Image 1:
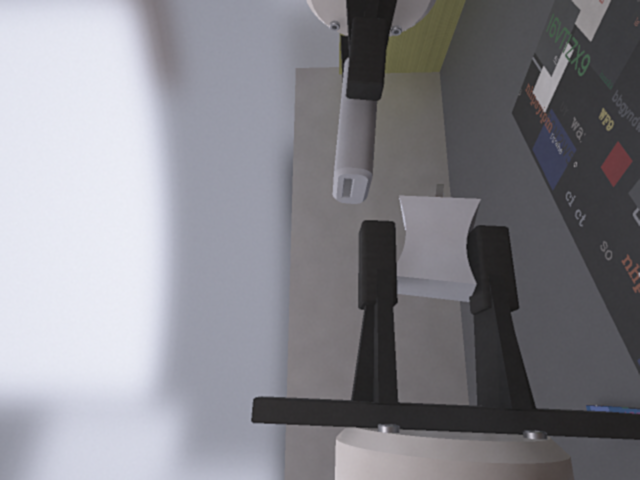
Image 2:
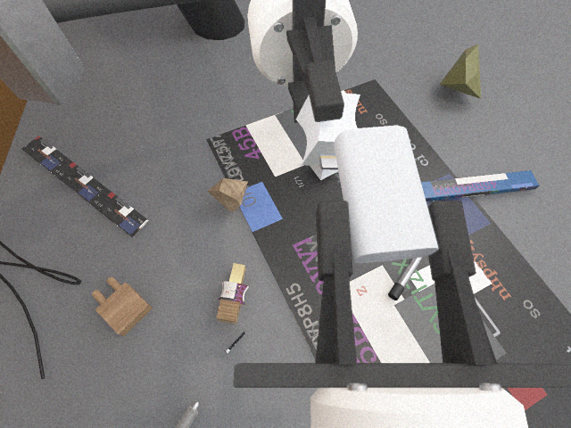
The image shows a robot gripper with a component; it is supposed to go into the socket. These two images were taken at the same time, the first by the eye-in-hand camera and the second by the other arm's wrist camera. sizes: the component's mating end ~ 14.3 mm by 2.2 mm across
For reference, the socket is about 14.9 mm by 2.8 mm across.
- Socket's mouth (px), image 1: (347, 188)
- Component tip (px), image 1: (439, 193)
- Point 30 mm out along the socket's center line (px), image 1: (340, 270)
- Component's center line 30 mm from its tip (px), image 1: (432, 281)
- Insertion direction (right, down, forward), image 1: [0.10, -0.95, 0.31]
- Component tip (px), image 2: (336, 168)
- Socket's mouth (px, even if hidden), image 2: (367, 133)
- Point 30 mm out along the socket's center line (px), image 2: (353, 71)
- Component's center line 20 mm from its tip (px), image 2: (330, 130)
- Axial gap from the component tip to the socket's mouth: 2.5 mm
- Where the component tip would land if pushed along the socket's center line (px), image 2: (336, 173)
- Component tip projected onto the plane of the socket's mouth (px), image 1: (439, 186)
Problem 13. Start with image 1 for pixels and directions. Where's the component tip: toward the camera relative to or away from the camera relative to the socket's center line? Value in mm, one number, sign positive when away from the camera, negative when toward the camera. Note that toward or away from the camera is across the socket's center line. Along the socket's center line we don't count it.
-2.9
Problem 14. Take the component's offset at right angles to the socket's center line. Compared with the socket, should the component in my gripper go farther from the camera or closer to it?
It should go farther from the camera.
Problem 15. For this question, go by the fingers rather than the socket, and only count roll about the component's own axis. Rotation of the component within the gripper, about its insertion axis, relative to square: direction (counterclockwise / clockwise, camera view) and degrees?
counterclockwise, 16°
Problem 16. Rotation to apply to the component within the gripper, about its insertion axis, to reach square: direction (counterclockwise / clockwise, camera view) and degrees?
clockwise, 16°
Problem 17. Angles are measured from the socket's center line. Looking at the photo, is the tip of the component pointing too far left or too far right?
It's pointing too far right.
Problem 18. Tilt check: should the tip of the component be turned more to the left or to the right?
left
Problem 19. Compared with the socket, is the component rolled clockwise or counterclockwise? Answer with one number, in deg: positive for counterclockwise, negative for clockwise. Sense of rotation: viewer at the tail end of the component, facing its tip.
+15
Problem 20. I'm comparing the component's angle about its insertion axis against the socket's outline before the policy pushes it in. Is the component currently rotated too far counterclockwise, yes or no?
Yes.
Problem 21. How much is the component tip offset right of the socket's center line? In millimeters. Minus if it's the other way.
+31.2
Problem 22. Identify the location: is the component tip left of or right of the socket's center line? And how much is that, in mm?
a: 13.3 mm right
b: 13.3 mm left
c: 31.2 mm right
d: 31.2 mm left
c
